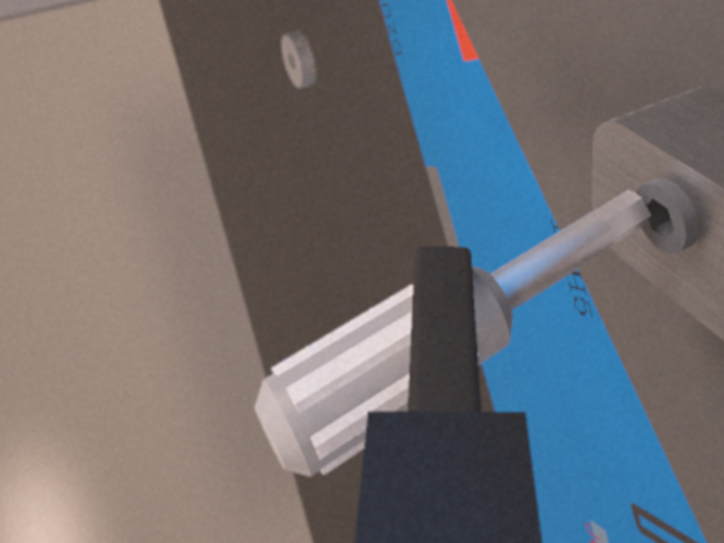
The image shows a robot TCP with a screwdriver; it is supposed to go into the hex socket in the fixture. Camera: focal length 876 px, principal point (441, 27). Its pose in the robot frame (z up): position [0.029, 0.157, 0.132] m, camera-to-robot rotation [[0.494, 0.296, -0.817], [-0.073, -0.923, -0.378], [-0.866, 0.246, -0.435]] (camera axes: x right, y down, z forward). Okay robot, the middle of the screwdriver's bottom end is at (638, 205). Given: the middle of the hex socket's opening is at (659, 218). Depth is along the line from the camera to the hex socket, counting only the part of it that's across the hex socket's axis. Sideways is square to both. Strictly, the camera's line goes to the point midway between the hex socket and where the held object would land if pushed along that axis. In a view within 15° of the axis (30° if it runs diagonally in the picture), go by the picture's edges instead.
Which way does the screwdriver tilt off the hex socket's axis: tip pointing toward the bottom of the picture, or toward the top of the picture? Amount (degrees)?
Up, 7°
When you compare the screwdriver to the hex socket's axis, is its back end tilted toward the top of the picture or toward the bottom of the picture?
Down
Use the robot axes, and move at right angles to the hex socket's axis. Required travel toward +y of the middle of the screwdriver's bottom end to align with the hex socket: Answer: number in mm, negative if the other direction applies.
-0.4
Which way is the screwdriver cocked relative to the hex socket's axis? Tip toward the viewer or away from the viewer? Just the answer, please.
Toward
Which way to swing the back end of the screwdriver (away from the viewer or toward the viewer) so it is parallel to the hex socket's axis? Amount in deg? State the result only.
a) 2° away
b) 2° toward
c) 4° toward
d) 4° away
c
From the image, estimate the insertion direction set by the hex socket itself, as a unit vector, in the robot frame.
[0.00, 0.00, -1.00]
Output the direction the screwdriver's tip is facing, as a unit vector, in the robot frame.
[-0.03, 0.15, -0.99]
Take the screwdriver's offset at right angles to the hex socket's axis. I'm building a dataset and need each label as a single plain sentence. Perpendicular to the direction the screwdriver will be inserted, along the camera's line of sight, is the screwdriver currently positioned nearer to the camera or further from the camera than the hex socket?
It is positioned further from the camera.
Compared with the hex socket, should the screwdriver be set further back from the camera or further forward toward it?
Further forward
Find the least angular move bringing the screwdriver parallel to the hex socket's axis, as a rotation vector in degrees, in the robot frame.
[-8, -2, 0]
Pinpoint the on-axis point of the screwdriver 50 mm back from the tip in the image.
(428, 338)
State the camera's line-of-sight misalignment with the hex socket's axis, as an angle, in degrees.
56°
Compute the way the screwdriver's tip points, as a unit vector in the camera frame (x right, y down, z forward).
[0.83, -0.39, 0.40]
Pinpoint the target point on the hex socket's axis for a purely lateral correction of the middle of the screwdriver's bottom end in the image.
(656, 219)
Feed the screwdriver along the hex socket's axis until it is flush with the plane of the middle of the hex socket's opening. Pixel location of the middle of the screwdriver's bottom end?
(641, 204)
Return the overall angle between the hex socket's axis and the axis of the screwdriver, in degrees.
9°
